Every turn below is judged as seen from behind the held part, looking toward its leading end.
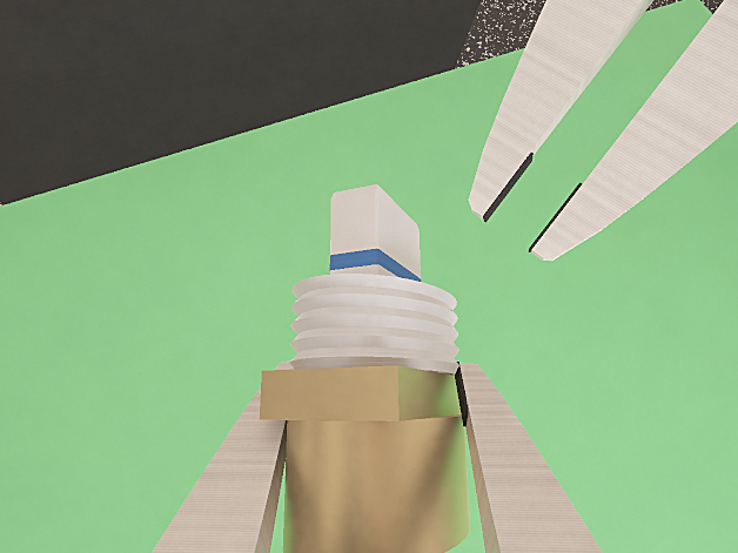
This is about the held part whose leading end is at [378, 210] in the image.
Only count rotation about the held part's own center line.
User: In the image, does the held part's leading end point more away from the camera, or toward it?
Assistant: Away

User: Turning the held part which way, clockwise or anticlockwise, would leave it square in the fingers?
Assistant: Clockwise
